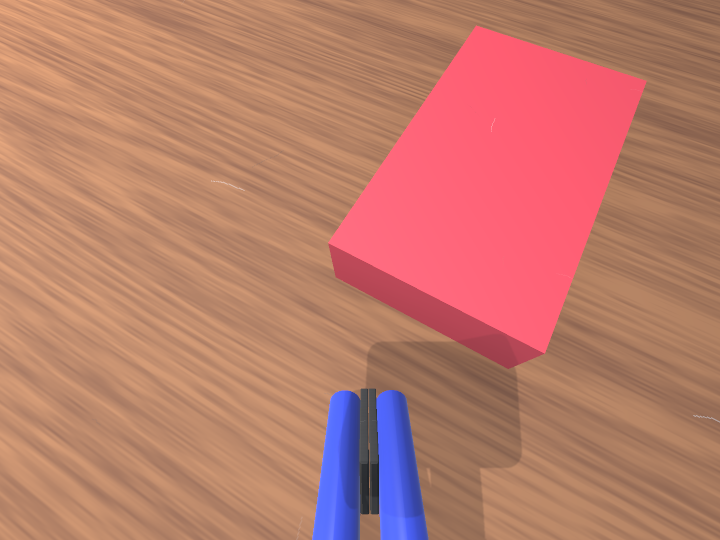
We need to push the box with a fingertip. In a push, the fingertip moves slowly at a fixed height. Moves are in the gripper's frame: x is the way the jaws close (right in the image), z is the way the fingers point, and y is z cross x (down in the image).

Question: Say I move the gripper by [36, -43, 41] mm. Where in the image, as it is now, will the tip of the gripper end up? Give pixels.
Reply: [453, 255]

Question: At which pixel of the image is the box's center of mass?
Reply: [490, 179]

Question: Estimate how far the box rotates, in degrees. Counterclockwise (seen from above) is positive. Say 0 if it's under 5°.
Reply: 0
